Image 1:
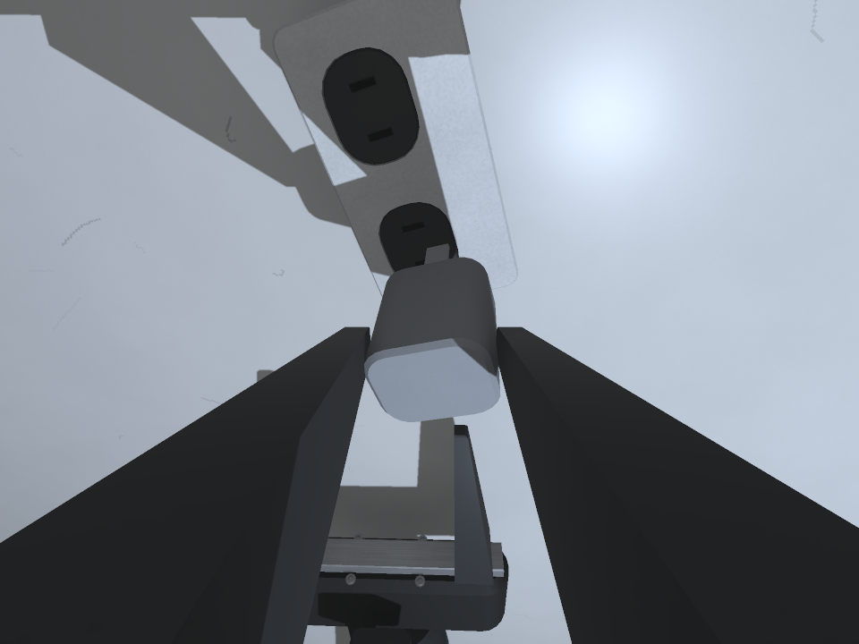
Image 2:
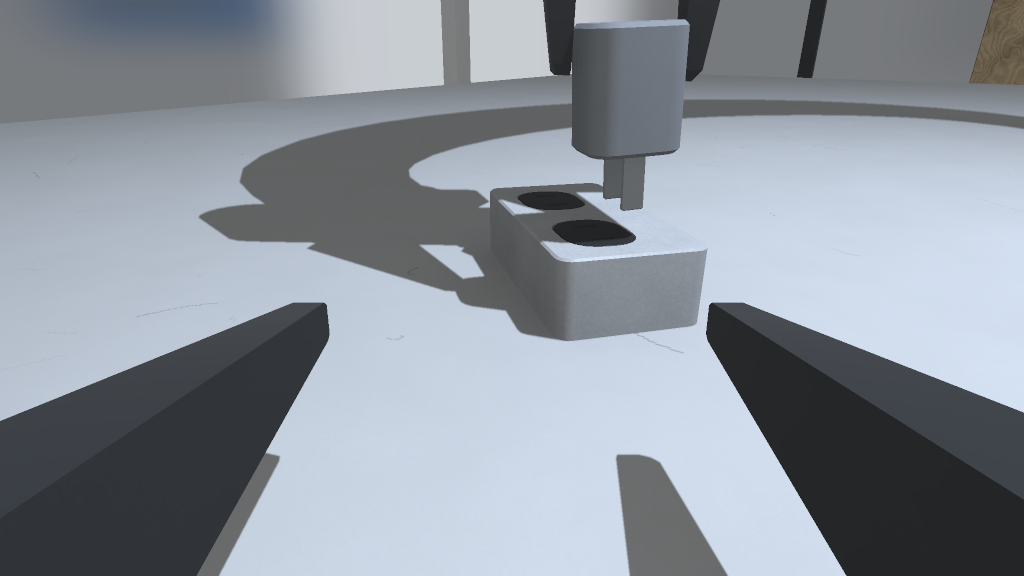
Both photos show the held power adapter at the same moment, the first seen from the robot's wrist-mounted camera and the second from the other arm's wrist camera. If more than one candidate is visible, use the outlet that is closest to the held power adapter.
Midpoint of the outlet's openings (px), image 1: [419, 246]
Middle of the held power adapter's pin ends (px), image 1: [444, 265]
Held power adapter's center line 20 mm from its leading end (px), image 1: [440, 306]
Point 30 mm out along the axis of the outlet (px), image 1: [412, 300]
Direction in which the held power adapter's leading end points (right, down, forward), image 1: [0.08, -0.63, 0.78]
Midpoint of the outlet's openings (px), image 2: [592, 231]
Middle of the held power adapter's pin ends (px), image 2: [622, 203]
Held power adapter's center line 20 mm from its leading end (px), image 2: [625, 134]
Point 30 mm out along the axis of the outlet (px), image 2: [599, 130]
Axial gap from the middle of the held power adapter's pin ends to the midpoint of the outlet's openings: 9.2 mm
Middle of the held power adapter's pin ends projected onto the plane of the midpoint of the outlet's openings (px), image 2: [619, 233]
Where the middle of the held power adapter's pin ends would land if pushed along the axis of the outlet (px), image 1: [444, 250]

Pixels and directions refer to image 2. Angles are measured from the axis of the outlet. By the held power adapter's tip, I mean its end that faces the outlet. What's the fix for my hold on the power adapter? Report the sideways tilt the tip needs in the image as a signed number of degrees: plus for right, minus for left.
-2°

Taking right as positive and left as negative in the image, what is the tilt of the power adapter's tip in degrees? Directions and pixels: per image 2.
2°

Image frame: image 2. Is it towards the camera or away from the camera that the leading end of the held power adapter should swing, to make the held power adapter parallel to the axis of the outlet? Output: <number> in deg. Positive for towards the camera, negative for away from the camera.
+2

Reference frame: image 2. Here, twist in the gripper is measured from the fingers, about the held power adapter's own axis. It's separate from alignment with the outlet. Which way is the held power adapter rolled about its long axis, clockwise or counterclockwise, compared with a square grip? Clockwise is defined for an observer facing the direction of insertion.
Counterclockwise

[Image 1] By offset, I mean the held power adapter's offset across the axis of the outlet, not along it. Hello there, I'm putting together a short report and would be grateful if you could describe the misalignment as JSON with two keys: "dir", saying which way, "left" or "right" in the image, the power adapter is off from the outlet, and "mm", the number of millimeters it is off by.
{"dir": "right", "mm": 8.0}
